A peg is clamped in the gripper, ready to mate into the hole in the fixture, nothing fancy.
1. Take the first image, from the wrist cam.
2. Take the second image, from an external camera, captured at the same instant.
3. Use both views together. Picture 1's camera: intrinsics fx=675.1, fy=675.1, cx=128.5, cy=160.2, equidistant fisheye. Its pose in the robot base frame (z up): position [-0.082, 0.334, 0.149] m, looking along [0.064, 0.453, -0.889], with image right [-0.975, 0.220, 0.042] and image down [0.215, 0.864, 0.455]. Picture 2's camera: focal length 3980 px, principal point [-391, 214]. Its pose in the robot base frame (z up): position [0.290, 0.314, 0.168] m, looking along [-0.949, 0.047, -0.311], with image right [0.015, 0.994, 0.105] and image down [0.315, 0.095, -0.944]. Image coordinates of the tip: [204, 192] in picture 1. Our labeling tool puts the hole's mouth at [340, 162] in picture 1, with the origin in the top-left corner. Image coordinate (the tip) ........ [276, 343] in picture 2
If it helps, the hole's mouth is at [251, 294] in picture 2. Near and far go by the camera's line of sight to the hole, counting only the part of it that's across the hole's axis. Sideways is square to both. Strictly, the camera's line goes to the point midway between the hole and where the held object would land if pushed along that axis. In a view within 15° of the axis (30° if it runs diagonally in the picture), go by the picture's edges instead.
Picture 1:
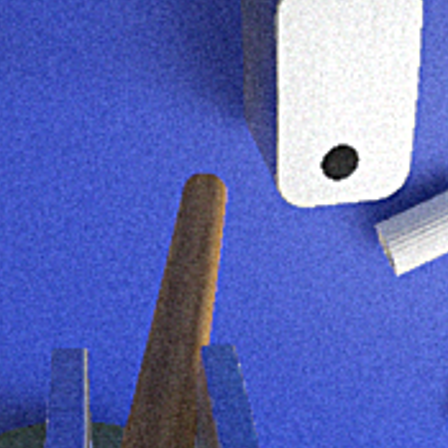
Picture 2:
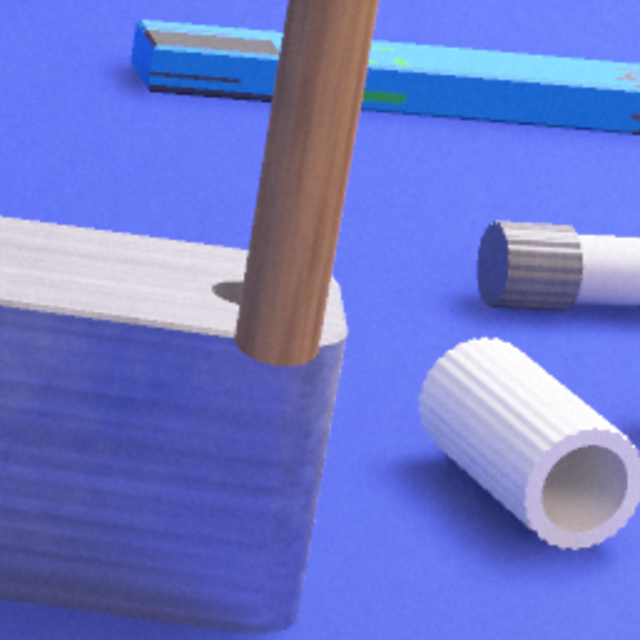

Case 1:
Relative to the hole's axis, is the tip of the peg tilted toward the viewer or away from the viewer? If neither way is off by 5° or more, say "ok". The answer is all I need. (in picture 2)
away
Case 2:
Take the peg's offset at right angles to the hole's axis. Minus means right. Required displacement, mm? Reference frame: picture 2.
3.3 mm
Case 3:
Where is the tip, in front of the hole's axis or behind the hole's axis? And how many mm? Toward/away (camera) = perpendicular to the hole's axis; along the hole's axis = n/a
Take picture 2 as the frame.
28.5 mm in front
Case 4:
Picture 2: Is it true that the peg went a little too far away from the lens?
No
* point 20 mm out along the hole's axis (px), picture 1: [374, 214]
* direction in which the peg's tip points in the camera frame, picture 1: [0.18, -0.45, 0.88]
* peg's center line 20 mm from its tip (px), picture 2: [305, 171]
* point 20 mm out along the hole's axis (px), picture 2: [281, 117]
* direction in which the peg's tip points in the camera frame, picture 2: [-0.05, 0.86, 0.51]
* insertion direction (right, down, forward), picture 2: [-0.11, 0.94, 0.31]
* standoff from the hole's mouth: 4.7 mm
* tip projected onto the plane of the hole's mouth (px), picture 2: [269, 386]
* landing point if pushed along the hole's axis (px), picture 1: [201, 180]
